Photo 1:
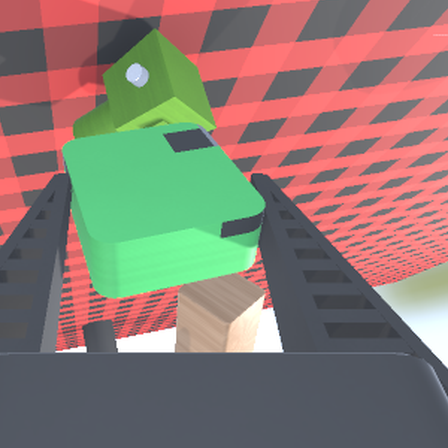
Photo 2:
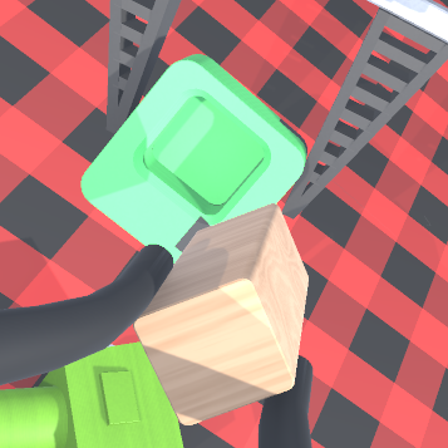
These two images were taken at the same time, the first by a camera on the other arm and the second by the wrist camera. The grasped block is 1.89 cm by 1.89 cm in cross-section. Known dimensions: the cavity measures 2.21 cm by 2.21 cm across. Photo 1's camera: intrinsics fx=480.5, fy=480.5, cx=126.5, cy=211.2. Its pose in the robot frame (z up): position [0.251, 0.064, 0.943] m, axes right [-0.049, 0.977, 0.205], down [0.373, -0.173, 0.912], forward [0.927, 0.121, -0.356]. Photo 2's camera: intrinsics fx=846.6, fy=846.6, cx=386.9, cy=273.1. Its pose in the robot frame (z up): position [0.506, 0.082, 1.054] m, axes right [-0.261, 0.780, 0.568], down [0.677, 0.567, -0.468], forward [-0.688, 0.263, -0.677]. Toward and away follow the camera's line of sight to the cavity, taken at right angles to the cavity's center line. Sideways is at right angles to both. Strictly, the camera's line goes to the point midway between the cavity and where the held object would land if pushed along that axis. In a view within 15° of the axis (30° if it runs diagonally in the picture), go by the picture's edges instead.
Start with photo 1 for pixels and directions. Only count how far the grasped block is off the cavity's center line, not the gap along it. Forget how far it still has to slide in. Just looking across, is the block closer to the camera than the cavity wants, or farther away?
farther away
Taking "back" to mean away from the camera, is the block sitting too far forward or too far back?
too far back
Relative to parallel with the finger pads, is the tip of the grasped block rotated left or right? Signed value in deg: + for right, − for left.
+1.1
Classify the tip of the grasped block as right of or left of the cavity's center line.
right
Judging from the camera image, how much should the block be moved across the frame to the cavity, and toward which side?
18.3 mm toward the left
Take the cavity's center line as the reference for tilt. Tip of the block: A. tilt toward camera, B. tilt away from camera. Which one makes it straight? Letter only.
A
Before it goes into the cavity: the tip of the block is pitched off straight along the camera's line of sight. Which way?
Away from the lens
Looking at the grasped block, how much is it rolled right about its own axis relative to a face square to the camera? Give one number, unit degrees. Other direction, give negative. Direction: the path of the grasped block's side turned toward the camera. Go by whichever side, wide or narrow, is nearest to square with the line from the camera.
-32.7
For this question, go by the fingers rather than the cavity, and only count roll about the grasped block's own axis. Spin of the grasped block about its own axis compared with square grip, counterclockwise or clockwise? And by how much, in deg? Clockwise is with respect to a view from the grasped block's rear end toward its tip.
28.0° clockwise
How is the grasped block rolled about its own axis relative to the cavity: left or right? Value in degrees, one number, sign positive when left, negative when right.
-28.0
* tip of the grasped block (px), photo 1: (221, 290)
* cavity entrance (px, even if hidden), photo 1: (156, 237)
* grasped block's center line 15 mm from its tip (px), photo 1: (217, 325)
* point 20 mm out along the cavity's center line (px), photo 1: (155, 293)
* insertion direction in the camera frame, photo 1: [-0.02, -0.79, -0.62]
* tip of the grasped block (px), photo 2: (252, 257)
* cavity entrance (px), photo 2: (202, 158)
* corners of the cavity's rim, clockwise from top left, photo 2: (193, 91), (268, 154), (210, 222), (135, 162)
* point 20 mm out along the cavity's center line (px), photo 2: (185, 177)
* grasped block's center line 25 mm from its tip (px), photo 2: (238, 293)
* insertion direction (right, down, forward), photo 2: [-0.03, -0.33, 0.94]
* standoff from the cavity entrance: 27.6 mm
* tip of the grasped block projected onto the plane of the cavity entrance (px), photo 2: (266, 222)
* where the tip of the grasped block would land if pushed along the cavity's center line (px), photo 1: (232, 217)
